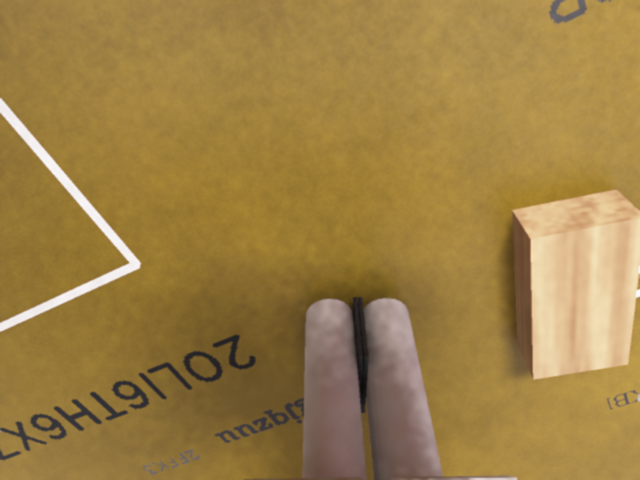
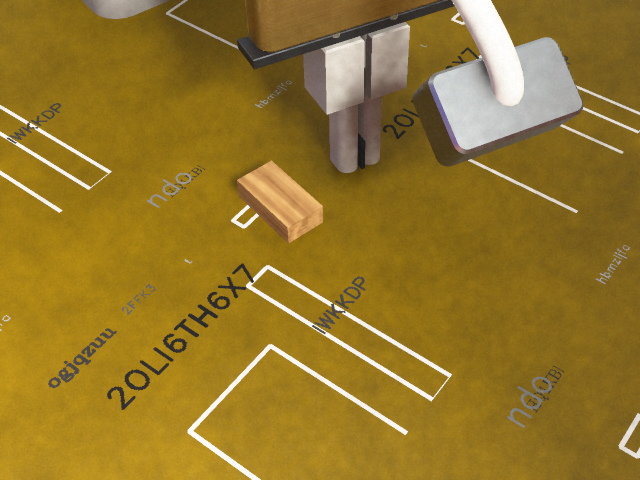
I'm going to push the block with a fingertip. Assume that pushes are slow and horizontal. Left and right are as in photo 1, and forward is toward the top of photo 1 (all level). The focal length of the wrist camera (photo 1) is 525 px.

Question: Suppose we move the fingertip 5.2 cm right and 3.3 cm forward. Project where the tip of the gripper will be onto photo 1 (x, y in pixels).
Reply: [574, 221]

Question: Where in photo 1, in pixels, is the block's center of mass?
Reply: [572, 290]

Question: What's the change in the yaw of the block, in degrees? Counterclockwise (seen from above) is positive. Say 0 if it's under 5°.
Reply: -51
